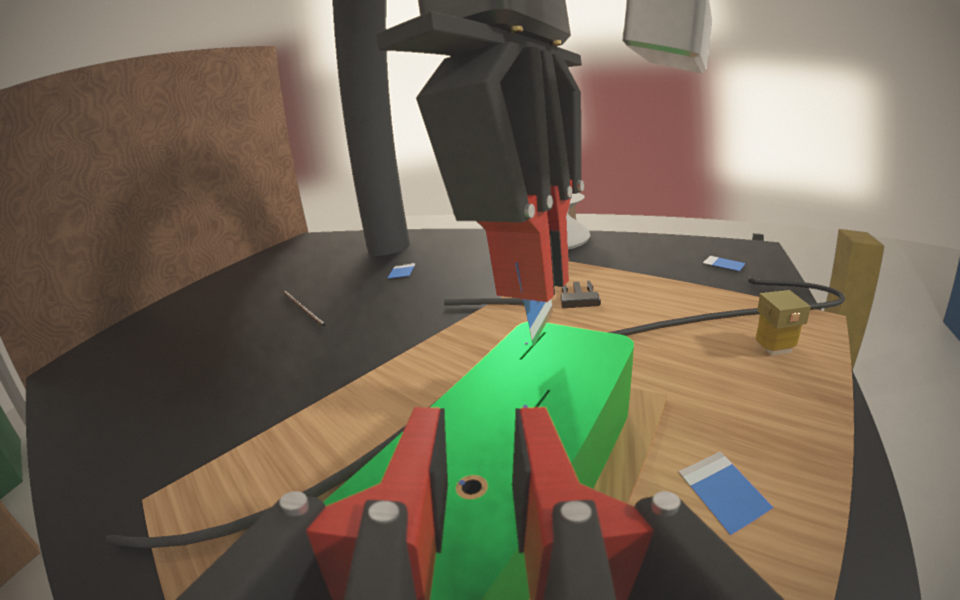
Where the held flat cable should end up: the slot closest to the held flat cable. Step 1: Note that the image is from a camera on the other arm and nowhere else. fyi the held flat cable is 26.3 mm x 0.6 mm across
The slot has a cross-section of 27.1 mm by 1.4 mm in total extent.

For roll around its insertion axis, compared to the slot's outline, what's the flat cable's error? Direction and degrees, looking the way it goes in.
Counterclockwise 4°

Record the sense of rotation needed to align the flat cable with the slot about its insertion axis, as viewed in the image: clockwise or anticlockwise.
clockwise

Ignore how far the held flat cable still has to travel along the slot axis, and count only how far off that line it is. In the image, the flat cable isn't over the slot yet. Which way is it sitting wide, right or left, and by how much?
Right, 5.3 mm

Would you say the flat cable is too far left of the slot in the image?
No

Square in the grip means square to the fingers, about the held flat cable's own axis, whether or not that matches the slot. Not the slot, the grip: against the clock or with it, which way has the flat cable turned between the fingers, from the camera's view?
against

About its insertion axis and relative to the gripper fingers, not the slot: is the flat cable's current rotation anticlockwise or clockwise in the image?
anticlockwise

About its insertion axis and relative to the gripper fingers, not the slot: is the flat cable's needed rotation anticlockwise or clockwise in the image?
clockwise

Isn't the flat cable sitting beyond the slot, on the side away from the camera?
No

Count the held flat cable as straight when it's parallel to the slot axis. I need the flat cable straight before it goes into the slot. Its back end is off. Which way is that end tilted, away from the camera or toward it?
Toward the camera.

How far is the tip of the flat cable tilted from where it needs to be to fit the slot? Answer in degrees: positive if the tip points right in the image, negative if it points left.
+5°

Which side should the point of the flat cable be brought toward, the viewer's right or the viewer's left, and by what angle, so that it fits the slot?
The viewer's left, 5°

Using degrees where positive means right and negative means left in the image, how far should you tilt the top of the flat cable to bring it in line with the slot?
5°
